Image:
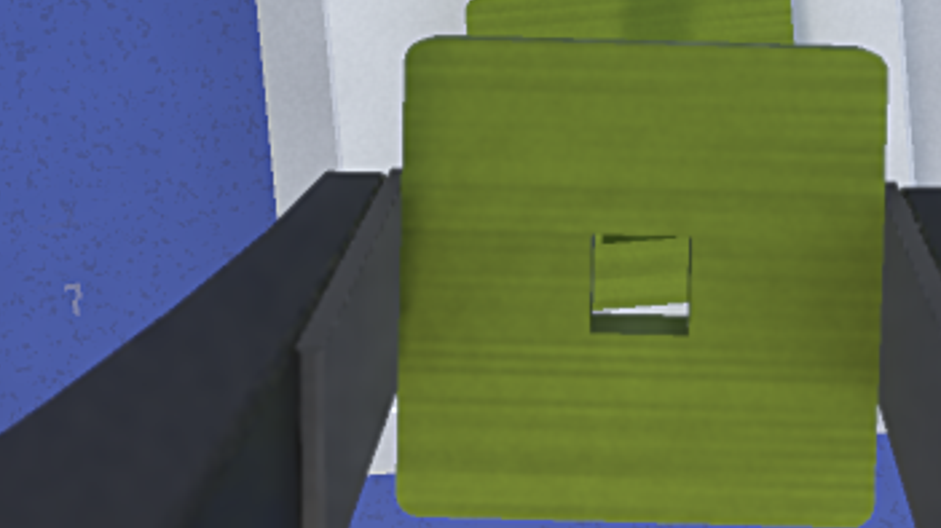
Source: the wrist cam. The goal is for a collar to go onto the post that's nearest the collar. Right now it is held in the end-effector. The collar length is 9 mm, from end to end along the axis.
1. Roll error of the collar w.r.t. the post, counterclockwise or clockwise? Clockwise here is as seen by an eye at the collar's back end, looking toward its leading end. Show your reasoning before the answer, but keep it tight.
Across its leading end, its midline runs from [413, 261] to [868, 272]
Matched to the post, that would run from [414, 285] to [867, 248]
So it's rolled about 6° clockwise
So: Clockwise
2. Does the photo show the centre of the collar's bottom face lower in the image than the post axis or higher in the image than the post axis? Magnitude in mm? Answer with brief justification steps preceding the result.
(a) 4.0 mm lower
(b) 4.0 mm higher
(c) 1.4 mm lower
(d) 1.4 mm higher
Leading end at [641, 266], post at [636, 203]
Gap along the axis ≈ 10.3 mm
Pushed straight on, it lands at [641, 248]
Its miss has a component of 45.1 px down in the image
Scale that way ≈ 11.18 px/mm
Offset = 45.1 / 11.18 = 4.0 mm
So: a
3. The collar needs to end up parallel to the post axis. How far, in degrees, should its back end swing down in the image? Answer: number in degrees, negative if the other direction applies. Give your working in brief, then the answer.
Leading end at [641, 266]
10 mm back along its center line: [640, 286]
If it were straight, that would be at [640, 286]
The difference has a component of 0.3 px up in the image
At about 12.64 px/mm, that's 0.3 / 12.64 = 0.0 mm
Its back end leans asin(0.0 / 10) = 0° that way
So: 0
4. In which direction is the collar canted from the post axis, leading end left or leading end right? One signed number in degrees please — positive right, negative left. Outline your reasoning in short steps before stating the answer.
Leading end at [641, 266]
10 mm back along its center line: [640, 286]
If it were straight, that would be at [640, 286]
The difference has a component of 0.0 px left
At about 12.75 px/mm, that's 0.0 / 12.75 = 0.0 mm
Its back end leans asin(0.0 / 10) = 0° that way
So: 0
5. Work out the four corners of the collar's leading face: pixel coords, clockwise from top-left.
[418, 34], [875, 45], [860, 496], [409, 485]
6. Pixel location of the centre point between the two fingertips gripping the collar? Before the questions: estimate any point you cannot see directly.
[641, 268]
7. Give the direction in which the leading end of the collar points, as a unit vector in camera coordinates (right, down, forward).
[0.00, -0.06, 1.00]
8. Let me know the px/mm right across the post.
11.3
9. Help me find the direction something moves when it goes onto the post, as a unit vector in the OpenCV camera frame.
[0.00, -0.06, 1.00]
